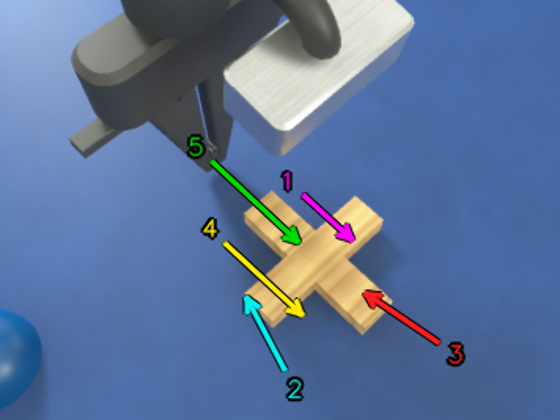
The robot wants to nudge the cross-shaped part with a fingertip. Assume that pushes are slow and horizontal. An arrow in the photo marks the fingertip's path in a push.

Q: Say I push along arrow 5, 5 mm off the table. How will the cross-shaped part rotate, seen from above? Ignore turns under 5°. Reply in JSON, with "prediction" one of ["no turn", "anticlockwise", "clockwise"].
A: {"prediction": "no turn"}
